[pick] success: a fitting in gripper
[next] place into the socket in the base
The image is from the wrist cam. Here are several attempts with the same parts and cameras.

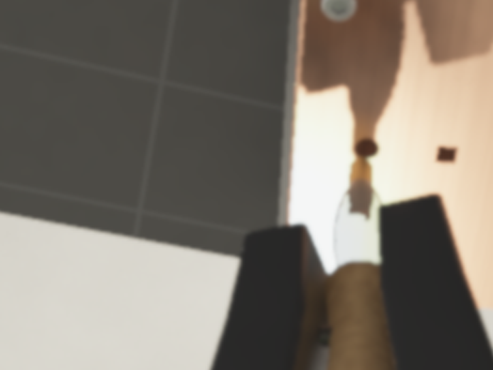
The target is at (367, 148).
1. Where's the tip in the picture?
(361, 161)

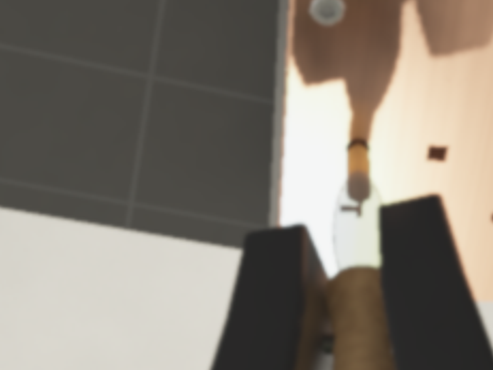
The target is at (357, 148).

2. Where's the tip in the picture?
(357, 148)

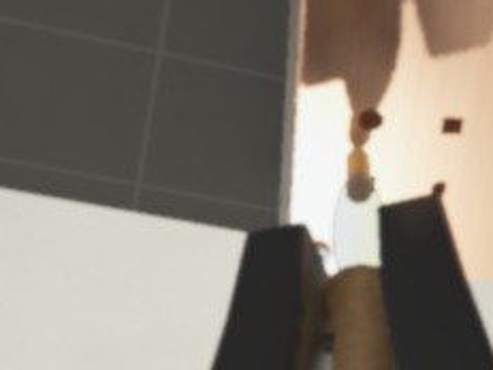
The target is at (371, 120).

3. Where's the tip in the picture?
(357, 150)

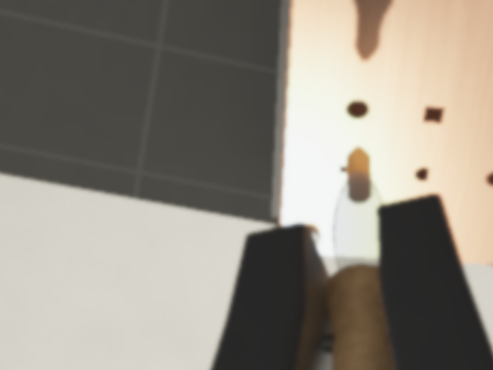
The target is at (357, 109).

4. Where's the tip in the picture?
(358, 150)

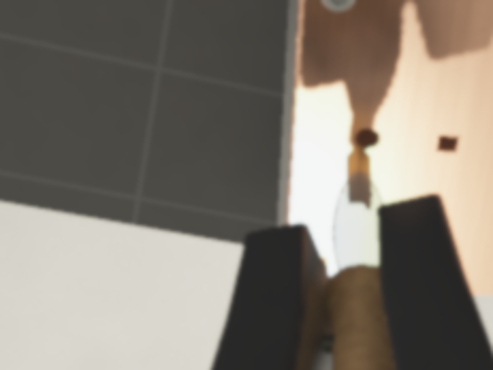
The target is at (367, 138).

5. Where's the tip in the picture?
(358, 150)

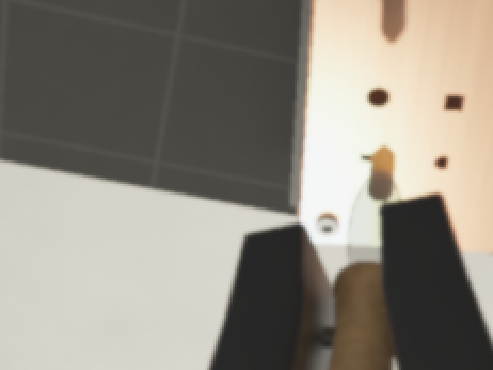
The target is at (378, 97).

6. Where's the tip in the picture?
(384, 149)
